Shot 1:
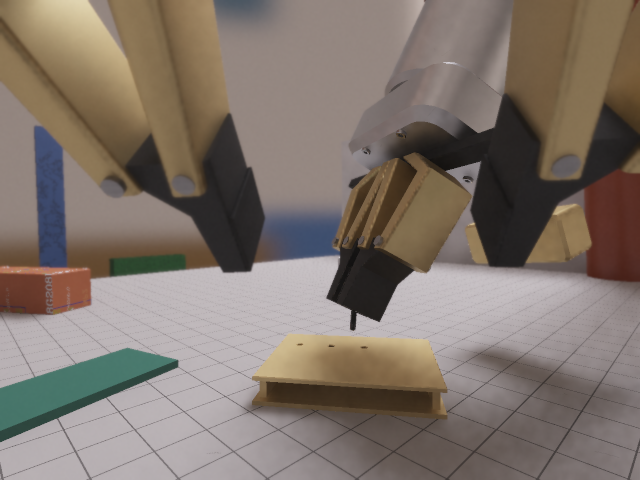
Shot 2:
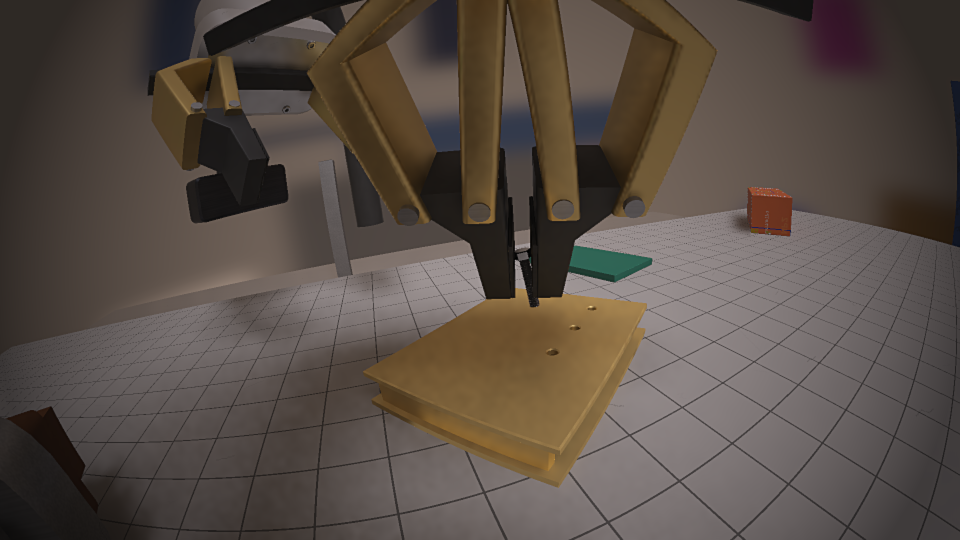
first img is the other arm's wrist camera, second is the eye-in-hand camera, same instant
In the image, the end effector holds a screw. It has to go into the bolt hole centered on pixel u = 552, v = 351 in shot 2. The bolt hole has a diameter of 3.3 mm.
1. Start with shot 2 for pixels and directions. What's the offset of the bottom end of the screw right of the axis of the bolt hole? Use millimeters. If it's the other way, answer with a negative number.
-4
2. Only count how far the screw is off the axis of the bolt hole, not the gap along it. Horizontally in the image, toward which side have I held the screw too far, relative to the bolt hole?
The left.
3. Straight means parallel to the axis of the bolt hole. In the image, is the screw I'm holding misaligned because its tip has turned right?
Yes
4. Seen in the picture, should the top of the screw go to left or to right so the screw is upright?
right
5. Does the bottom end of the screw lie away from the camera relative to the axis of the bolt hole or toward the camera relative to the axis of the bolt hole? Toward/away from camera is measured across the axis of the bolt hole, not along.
Away
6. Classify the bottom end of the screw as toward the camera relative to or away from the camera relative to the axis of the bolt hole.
Away
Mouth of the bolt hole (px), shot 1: (363, 347)
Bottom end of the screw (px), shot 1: (352, 329)
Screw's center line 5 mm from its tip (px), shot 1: (353, 319)
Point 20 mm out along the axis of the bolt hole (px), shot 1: (363, 307)
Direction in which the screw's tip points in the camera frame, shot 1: [-0.06, 0.98, 0.18]
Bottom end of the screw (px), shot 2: (534, 305)
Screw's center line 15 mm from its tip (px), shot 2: (523, 256)
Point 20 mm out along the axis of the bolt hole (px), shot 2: (549, 283)
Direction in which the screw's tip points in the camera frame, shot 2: [0.26, 0.93, 0.26]
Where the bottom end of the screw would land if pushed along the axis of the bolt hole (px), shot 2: (536, 339)
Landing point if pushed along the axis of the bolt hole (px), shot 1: (352, 351)
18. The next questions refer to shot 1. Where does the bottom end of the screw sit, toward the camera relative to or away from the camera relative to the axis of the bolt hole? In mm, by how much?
Toward, 7 mm
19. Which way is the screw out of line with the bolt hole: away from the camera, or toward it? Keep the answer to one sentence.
It is out of line toward the camera.
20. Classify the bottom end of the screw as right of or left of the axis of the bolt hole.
Left
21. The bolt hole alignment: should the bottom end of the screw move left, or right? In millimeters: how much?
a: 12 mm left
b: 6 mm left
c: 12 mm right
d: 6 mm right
d
